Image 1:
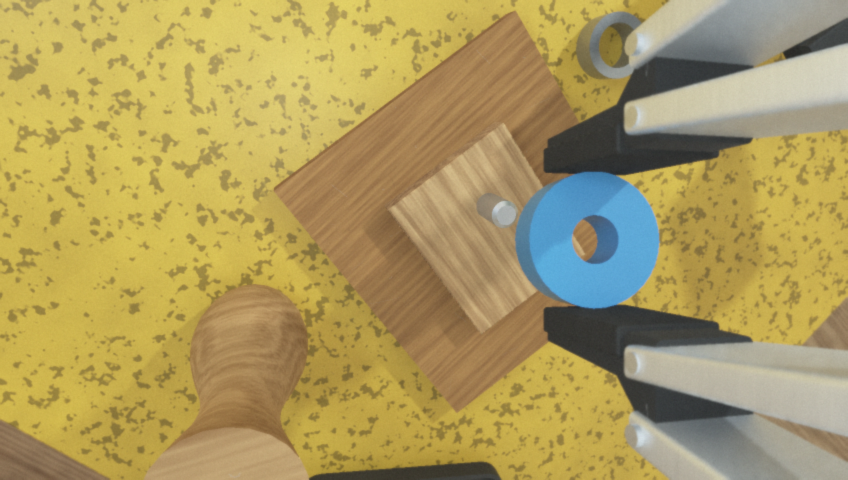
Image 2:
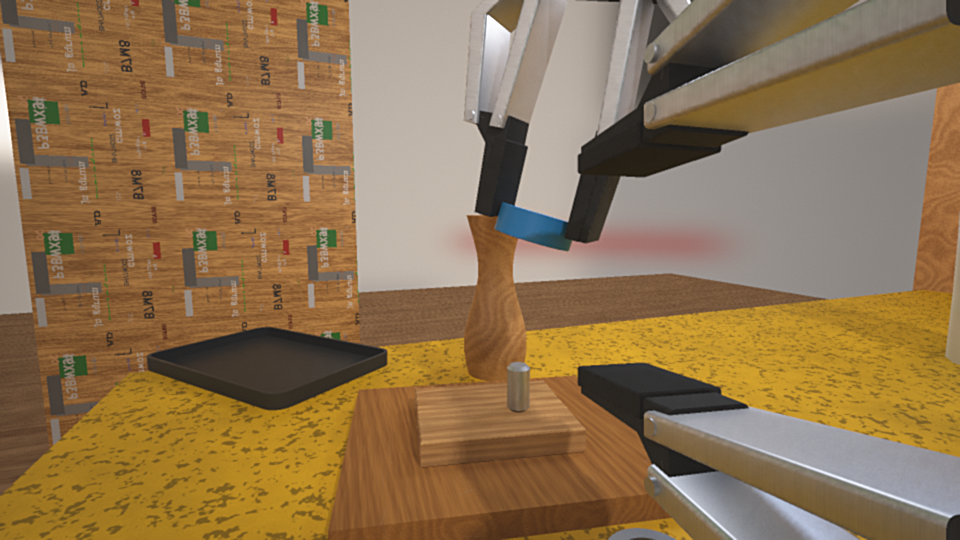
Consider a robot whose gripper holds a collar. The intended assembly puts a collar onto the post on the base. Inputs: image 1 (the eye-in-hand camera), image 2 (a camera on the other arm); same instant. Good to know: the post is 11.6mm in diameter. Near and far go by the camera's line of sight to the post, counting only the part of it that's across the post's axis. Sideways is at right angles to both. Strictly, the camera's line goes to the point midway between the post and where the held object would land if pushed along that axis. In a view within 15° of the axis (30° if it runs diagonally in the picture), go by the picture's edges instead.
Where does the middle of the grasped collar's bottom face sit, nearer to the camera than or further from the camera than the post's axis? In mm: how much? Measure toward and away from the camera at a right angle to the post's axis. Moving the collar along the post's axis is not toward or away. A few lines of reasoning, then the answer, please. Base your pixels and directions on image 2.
Image 2: leading end at (531, 239), post at (518, 364)
Image 1: leading end at (575, 240), post at (506, 215)
Let g be the gap along the axis, d the offset away from image 2's camera, and s the offset to the right in image 2
s ≈ 5.7 mm
In image 2 it looks 60.5 mm out along the axis: 0.95 g + 0.32 d = 60.5
In image 1 it looks -3.2 mm across the axis (down is positive): 0.75 d - 0.66 s = -3.2
Solving: g = 63.4 mm, d = 0.7 mm
Answer: Further, 0.7 mm
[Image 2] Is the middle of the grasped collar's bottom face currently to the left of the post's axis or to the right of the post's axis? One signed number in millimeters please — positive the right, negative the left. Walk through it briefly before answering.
Leading end at (531, 239), post at (518, 364)
Gap along the axis ≈ 63.7 mm
Pushed straight on, it lands at (529, 364)
Its miss has a component of 11.1 px to the right
Scale that way ≈ 1.97 px/mm
Offset = 11.1 / 1.97 = 5.6 mm
Answer: 5.6
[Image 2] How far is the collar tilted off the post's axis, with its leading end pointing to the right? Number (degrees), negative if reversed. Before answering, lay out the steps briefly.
Leading end at (531, 239)
10 mm back along its center line: (537, 220)
If it were straight, that would be at (531, 219)
The difference has a component of 5.8 px to the right
At about 2.06 px/mm, that's 5.8 / 2.06 = 2.8 mm
Its tail end leans asin(2.8 / 10) = 16° that way, so its leading end points to the left
Answer: -16
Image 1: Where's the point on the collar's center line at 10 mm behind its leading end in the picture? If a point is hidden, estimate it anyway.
(590, 239)
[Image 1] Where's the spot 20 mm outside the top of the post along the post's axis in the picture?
(525, 225)
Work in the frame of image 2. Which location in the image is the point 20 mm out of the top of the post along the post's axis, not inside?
(518, 326)
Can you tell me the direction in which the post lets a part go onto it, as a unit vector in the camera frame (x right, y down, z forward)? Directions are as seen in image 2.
[0.00, 0.99, 0.12]
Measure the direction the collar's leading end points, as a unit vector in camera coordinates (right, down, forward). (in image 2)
[-0.28, 0.95, 0.16]
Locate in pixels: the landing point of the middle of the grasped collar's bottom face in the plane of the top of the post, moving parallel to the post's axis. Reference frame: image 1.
(500, 203)
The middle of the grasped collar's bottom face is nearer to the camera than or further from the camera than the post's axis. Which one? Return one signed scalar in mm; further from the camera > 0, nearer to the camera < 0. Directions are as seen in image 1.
-4.7
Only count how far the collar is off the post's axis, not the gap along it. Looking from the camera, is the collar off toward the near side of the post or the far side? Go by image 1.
Near side
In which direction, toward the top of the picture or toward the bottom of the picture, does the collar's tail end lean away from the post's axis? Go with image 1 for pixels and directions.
Up
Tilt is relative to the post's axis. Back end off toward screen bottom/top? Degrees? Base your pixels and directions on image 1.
Toward screen top, 12°
